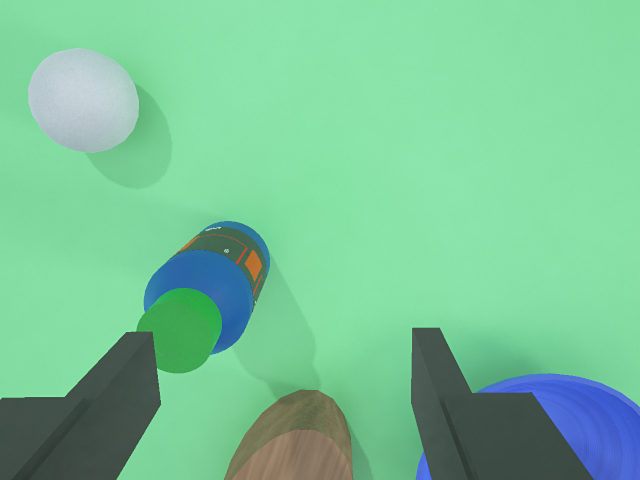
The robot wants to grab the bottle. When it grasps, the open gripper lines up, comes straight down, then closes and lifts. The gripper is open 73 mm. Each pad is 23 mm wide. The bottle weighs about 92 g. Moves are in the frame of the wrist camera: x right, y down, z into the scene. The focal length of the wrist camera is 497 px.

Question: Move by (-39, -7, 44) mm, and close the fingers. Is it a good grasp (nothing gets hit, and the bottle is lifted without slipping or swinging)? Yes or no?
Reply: Yes

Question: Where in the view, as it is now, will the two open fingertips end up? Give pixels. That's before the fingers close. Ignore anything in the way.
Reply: (92, 319) and (284, 316)

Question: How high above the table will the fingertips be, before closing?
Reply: 89 mm

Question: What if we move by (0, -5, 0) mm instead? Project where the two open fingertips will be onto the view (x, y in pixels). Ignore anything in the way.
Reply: (159, 347) and (410, 344)
